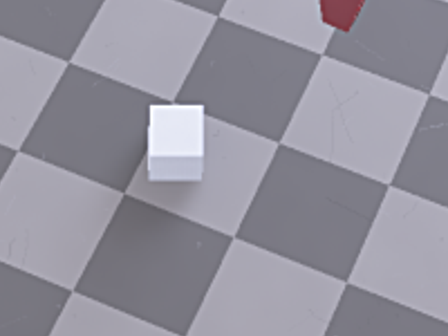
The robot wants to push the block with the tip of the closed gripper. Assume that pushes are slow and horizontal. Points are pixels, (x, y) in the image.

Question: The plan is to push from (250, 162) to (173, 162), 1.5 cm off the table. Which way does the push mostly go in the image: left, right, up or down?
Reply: left

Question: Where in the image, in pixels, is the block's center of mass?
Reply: (175, 143)

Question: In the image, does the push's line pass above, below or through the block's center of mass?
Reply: Below it

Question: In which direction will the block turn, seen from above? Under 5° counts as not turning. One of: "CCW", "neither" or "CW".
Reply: CW
